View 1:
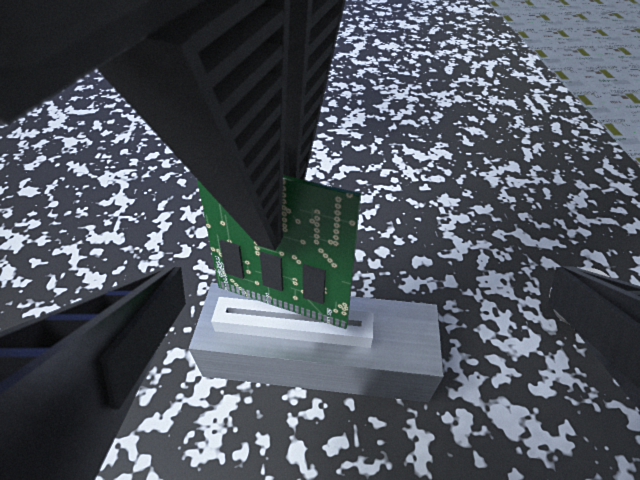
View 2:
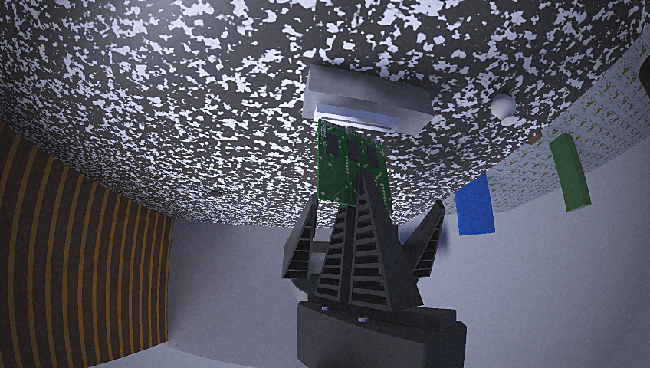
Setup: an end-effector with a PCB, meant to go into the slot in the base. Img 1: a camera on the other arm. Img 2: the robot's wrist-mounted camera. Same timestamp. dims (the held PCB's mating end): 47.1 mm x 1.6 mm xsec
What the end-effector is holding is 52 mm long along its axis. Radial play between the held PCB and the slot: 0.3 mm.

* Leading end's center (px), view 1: [280, 306]
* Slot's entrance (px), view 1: [293, 316]
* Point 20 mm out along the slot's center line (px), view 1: [290, 283]
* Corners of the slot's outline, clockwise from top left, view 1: [226, 307], [361, 321], [361, 326], [225, 312]
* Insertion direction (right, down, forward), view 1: [-0.01, 0.66, 0.75]
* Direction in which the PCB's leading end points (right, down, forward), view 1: [-0.02, 0.76, 0.65]
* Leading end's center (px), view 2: [352, 130]
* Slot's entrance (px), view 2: [357, 123]
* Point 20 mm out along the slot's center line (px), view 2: [359, 150]
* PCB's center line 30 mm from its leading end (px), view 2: [356, 171]
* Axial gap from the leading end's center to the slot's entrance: 6 mm
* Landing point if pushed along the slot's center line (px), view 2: [351, 122]
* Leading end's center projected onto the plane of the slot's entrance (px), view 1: [281, 316]
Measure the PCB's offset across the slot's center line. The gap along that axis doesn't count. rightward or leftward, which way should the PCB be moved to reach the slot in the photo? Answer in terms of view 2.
rightward
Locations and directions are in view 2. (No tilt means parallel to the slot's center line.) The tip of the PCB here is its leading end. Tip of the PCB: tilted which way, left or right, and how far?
3° to the left
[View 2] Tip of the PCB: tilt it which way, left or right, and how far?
3° to the right
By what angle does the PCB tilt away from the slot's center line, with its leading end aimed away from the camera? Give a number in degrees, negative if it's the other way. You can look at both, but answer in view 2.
8
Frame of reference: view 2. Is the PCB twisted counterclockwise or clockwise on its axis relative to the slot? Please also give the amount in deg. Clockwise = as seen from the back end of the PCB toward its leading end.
Clockwise, 15°
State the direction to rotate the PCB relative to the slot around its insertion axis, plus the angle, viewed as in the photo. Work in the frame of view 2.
counterclockwise, 15°
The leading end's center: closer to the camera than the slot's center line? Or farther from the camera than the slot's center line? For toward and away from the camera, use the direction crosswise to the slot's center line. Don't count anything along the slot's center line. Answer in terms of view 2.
Closer
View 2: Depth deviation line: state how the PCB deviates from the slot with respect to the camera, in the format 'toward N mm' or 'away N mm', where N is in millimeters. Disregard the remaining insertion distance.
toward 1 mm
